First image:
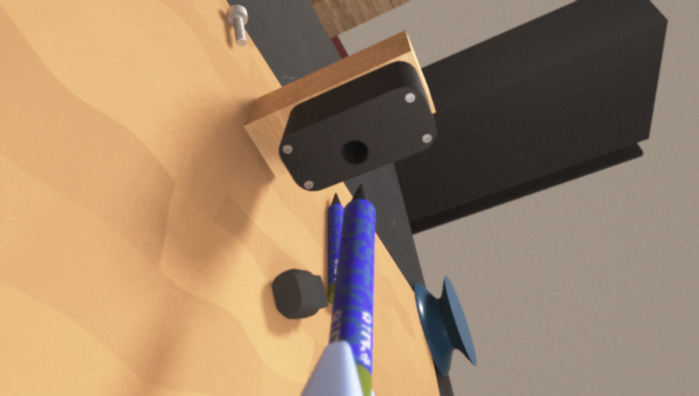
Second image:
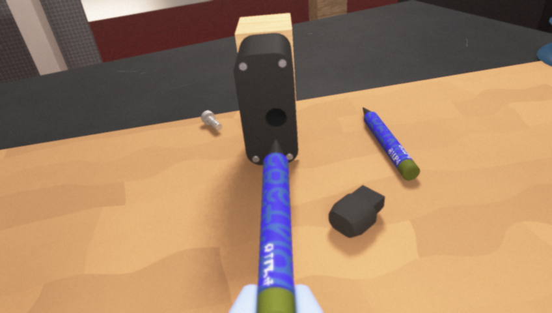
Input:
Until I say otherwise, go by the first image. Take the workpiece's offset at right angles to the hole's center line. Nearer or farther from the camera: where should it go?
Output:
farther
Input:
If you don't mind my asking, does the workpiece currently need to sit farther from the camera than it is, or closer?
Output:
farther
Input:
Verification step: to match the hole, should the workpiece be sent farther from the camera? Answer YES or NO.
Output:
YES
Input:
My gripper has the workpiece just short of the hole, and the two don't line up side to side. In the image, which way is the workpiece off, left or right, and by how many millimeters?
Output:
Right, 2.9 mm
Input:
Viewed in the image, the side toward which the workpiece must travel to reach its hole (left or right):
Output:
Left
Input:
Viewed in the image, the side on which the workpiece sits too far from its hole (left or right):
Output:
Right
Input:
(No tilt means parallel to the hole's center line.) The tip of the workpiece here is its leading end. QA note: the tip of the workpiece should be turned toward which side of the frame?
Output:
Left
